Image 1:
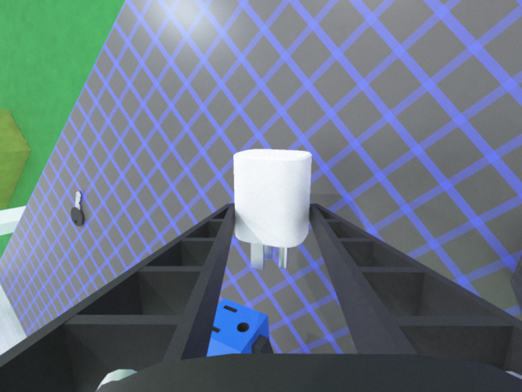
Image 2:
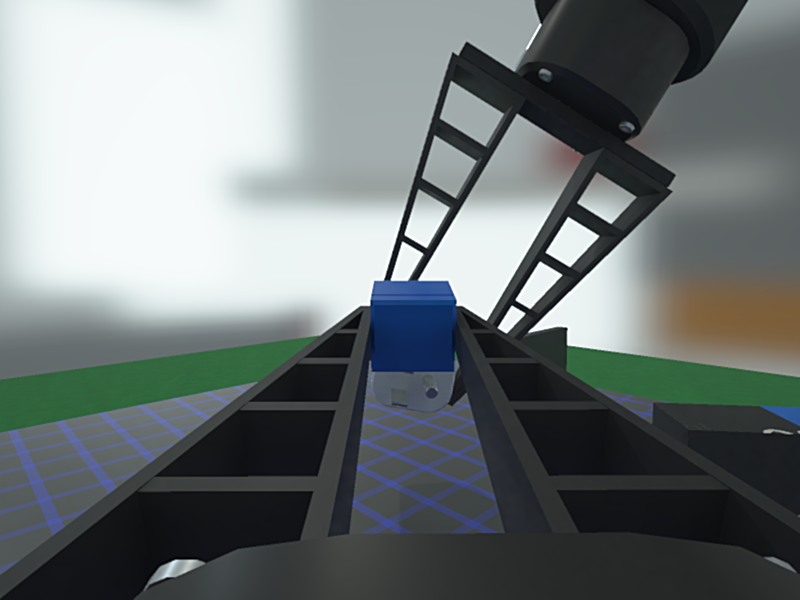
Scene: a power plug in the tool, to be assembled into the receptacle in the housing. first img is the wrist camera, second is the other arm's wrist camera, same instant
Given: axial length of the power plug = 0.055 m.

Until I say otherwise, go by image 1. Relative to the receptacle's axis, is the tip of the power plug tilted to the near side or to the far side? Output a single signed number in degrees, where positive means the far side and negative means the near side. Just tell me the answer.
-7
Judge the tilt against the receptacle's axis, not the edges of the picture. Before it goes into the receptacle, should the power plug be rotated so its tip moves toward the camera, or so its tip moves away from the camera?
It should be rotated so its tip moves away from the camera.
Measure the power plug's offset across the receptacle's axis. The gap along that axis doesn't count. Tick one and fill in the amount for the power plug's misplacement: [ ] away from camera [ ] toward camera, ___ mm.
Away from camera, 25.4 mm
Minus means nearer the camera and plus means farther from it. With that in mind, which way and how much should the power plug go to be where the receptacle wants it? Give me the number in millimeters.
-25.4 mm
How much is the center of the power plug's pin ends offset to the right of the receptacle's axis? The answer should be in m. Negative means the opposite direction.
0.0206
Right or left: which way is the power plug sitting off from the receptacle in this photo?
right
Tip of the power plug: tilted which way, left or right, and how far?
4° to the left
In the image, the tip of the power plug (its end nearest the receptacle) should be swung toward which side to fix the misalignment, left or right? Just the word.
right
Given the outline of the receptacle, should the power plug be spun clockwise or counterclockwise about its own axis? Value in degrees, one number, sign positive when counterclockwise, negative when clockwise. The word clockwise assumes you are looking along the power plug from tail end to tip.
-10
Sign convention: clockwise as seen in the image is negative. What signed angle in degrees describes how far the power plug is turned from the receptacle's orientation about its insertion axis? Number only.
10
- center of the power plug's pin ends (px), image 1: [271, 264]
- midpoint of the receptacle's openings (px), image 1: [231, 322]
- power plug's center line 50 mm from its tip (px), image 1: [273, 164]
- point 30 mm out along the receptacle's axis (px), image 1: [224, 263]
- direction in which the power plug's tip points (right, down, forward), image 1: [0.00, 0.97, 0.26]
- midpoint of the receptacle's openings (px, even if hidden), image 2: [410, 312]
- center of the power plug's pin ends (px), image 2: [416, 390]
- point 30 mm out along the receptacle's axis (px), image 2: [408, 289]
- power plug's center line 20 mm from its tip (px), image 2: [413, 374]
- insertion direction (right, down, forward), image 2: [0.01, 0.27, -0.96]
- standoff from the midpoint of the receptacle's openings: 0.0094 m
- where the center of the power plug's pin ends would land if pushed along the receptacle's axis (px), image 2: [417, 402]
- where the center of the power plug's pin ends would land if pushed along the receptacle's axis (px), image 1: [272, 280]
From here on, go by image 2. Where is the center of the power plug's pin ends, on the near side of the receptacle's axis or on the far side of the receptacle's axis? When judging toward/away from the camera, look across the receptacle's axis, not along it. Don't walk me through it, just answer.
far side
